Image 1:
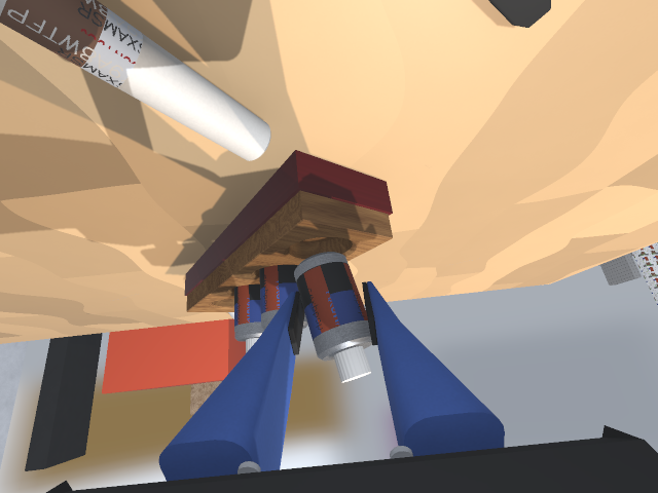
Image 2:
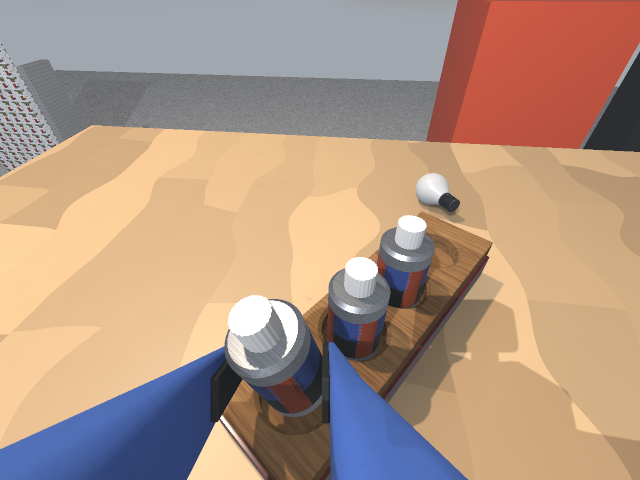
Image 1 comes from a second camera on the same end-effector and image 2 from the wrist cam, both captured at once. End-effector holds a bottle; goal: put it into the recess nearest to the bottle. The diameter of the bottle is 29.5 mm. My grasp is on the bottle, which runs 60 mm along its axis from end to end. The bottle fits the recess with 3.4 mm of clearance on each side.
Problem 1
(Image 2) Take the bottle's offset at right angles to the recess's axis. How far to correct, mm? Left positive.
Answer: 1.1 mm
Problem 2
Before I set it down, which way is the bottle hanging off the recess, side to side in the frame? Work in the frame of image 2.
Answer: Right
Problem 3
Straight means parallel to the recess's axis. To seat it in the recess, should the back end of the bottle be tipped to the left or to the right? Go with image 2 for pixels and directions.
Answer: right
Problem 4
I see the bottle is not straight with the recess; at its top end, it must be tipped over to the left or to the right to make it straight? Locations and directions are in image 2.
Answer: It must be tipped to the right.
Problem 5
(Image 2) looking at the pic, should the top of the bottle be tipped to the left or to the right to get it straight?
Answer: right
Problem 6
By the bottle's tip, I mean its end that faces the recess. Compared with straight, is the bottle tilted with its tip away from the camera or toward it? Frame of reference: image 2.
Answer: It's tilted with its tip away from the camera.
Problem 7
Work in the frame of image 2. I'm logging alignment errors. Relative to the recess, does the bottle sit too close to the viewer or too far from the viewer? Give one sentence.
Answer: It sits too close to the viewer.
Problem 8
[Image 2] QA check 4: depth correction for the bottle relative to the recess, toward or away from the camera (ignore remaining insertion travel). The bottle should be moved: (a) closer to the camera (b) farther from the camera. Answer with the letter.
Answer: b
